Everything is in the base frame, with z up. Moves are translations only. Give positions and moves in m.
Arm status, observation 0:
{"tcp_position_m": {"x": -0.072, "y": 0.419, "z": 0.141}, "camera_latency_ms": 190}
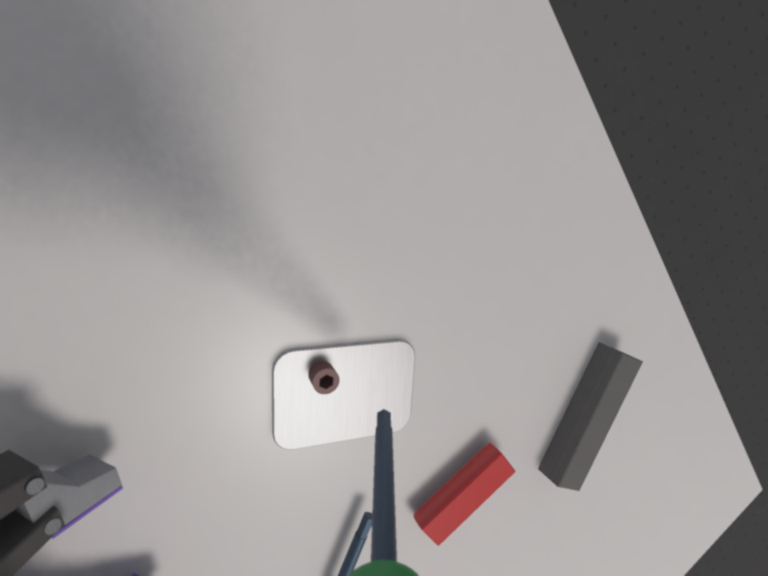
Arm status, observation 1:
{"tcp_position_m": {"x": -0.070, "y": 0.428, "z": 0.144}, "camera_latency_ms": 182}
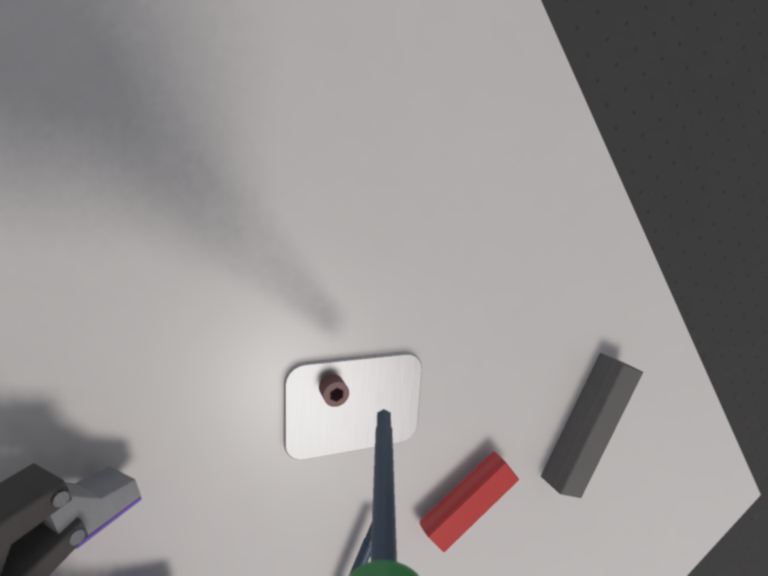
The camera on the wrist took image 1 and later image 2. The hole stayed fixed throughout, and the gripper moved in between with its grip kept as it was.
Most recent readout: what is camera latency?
182 ms

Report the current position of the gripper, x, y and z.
{"x": -0.070, "y": 0.428, "z": 0.144}

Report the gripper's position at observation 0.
{"x": -0.072, "y": 0.419, "z": 0.141}

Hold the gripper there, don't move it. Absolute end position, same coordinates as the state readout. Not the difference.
{"x": -0.070, "y": 0.428, "z": 0.144}
